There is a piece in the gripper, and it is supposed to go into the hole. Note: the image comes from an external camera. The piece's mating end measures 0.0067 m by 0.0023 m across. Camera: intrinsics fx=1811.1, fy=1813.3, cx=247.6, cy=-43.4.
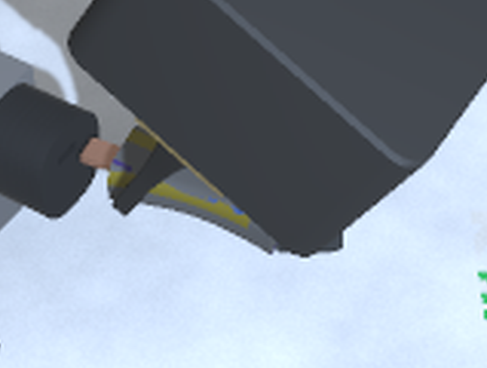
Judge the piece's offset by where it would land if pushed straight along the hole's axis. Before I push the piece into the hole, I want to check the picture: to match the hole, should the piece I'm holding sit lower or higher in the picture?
lower
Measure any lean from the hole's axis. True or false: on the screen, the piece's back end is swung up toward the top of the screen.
True
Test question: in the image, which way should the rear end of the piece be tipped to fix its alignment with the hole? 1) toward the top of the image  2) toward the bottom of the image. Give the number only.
2
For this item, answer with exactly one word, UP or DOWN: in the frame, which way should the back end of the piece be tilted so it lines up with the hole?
DOWN
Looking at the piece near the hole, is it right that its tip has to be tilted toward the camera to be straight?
No
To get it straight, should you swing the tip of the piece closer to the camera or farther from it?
farther
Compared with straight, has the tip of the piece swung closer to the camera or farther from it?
closer
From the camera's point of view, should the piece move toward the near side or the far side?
Toward the near side.
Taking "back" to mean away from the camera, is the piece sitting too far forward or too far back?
too far back
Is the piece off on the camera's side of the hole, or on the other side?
the other side
